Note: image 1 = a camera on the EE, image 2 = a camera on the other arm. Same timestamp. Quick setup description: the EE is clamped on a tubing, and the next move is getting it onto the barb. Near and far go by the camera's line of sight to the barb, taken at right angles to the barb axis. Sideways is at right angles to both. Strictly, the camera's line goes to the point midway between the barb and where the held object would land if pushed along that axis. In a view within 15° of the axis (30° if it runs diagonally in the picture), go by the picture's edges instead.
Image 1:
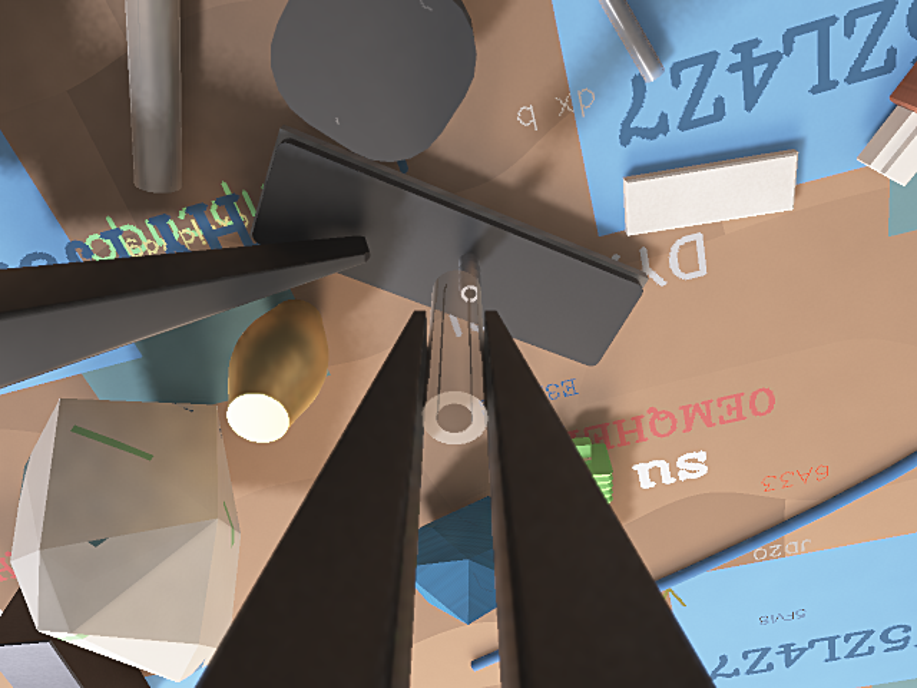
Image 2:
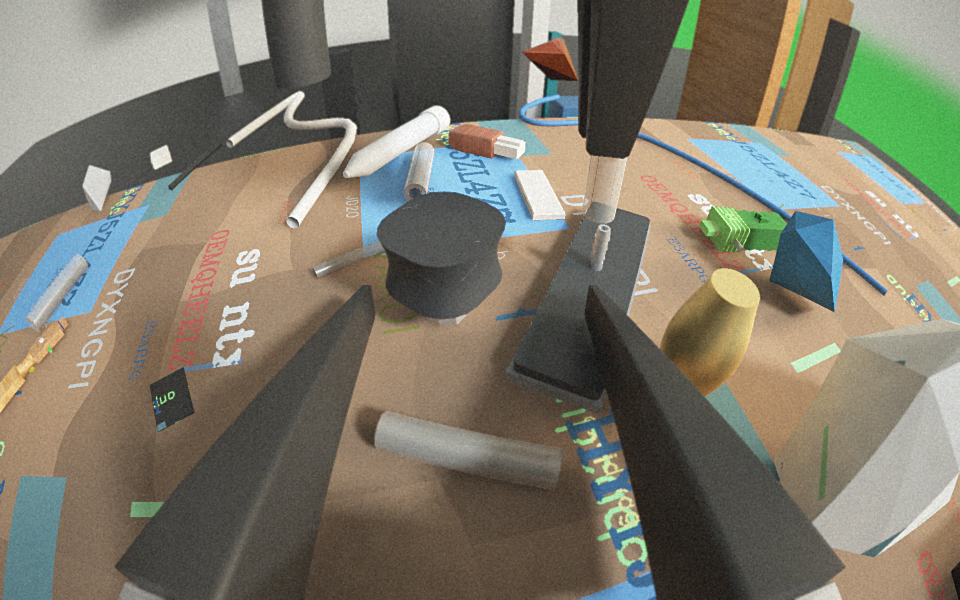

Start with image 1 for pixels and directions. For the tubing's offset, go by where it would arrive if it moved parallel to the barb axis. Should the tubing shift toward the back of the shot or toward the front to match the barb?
Toward the back
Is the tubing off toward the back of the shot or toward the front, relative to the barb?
Toward the front
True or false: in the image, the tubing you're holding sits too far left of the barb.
True
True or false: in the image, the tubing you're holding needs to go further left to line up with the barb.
False
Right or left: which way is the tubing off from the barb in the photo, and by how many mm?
Left, 3.2 mm
